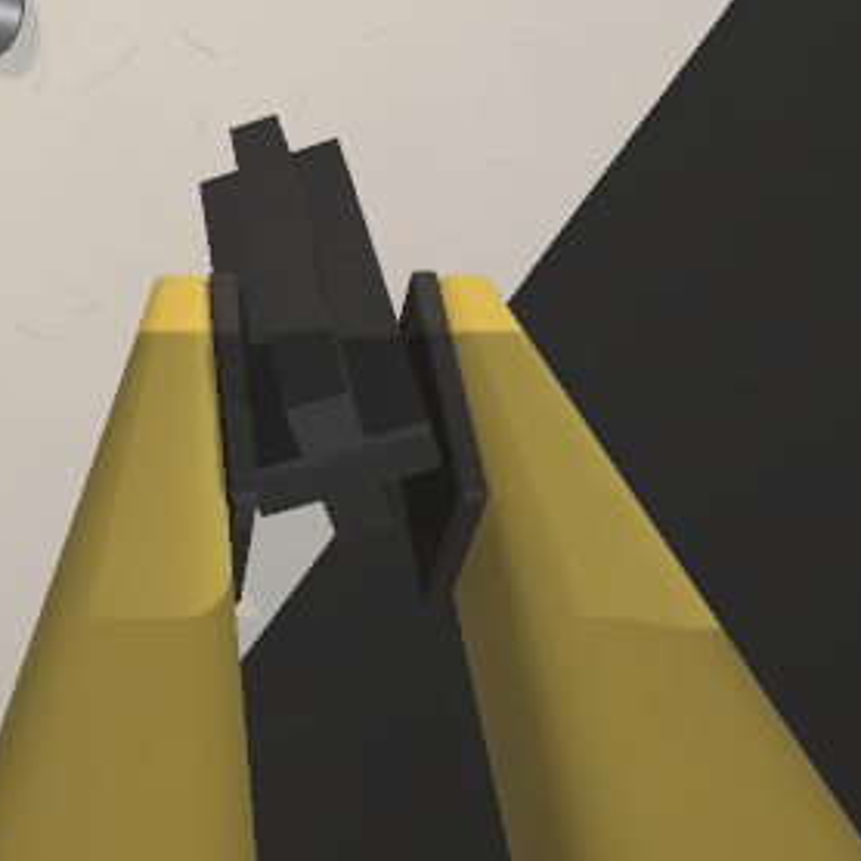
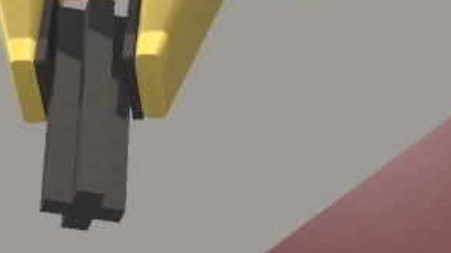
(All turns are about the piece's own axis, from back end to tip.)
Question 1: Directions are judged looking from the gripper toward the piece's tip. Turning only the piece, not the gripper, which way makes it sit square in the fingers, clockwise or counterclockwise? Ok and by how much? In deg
Clockwise, 21 deg

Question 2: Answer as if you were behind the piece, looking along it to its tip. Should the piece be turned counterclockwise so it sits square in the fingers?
No
